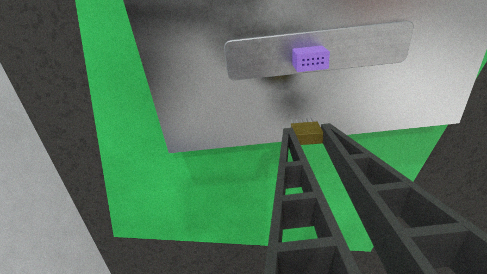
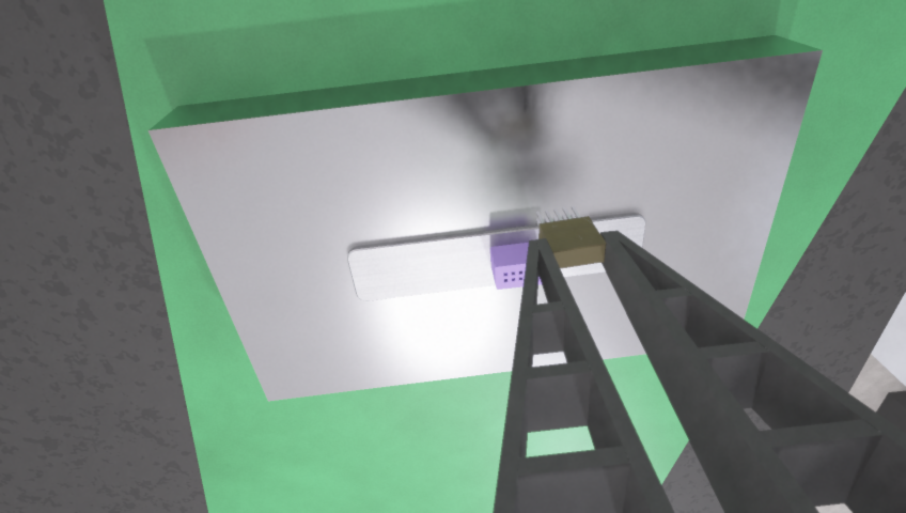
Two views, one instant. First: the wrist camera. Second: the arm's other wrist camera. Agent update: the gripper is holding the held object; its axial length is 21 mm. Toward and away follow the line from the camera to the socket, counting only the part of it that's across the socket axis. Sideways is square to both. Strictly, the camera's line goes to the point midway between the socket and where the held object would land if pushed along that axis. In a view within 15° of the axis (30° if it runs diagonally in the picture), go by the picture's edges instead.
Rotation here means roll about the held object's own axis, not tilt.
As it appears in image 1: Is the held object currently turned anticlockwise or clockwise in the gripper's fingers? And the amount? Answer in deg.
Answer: 0 deg
